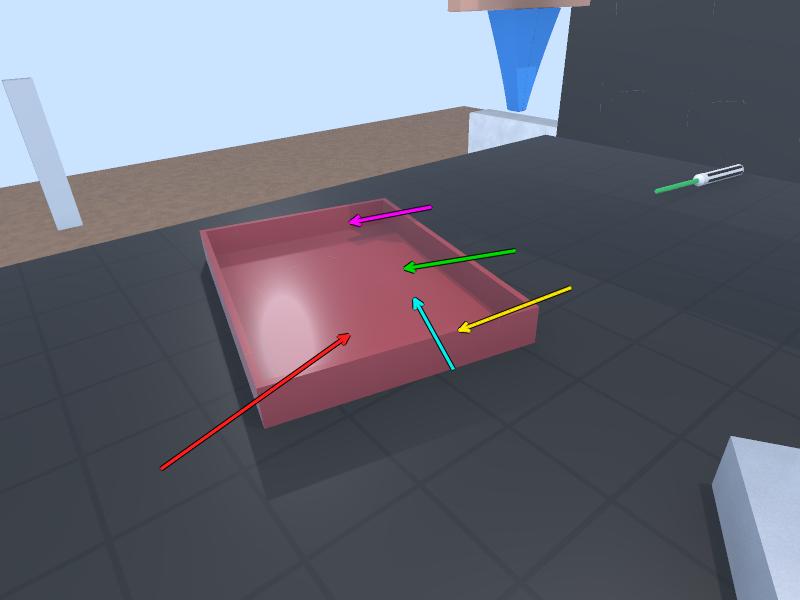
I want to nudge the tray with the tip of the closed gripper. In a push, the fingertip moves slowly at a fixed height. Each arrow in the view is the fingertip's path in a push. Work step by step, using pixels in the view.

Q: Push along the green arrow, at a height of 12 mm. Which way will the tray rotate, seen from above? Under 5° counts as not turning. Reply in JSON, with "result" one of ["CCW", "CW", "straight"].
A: Center of mass: [343, 286]
Path: [514, 250] to [405, 268]
The line of the push goes through the center of mass.
That leaves almost no lever to turn it.
Answer: {"result": "straight"}
